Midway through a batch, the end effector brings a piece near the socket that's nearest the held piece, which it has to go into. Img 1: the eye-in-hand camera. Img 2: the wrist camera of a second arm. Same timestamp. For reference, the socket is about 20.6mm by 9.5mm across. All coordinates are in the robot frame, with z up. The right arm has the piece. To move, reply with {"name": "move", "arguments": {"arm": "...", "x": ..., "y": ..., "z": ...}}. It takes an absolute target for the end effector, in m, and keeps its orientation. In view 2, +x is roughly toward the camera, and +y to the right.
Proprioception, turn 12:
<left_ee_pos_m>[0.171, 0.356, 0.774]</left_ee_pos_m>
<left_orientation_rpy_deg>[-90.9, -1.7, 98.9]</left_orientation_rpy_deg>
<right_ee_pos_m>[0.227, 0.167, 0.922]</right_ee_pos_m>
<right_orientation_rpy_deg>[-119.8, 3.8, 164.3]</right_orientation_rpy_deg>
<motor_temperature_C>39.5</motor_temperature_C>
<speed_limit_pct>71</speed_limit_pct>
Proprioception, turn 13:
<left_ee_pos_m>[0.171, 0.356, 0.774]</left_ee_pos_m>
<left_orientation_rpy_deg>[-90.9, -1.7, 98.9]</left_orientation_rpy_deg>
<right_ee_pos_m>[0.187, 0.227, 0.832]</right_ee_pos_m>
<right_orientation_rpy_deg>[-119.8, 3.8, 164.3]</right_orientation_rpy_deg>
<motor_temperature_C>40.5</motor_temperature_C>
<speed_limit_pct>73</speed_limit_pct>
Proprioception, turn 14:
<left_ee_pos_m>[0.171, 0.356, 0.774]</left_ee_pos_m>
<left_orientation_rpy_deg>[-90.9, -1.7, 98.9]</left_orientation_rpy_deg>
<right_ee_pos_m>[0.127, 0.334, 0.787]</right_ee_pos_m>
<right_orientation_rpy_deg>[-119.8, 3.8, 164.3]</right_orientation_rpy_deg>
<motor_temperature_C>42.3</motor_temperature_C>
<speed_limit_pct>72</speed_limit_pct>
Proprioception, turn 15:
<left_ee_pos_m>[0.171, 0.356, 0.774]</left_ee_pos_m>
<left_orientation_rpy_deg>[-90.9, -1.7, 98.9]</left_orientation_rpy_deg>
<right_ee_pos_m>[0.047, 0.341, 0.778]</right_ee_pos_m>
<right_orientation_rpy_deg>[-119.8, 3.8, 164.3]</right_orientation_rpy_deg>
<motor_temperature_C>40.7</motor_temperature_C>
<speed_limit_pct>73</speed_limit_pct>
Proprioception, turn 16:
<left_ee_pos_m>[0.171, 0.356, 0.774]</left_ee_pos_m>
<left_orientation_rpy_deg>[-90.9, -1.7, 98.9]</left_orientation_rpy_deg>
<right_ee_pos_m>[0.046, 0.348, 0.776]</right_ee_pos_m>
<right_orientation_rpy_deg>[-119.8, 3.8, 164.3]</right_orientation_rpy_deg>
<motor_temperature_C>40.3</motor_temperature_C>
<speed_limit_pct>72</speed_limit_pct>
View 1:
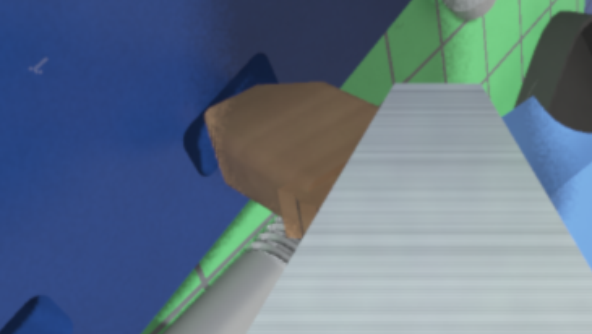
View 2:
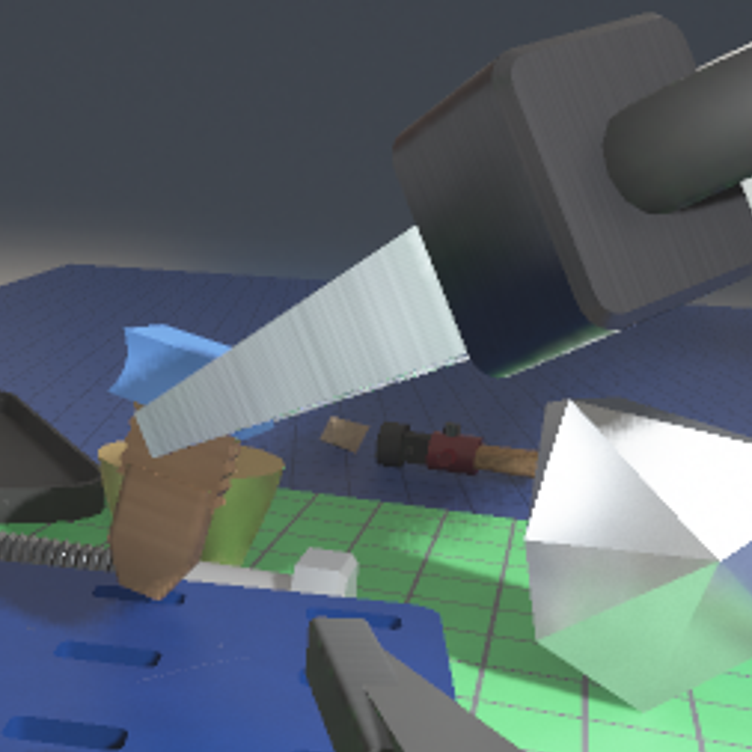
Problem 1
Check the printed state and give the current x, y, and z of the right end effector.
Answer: [0.046, 0.348, 0.776]
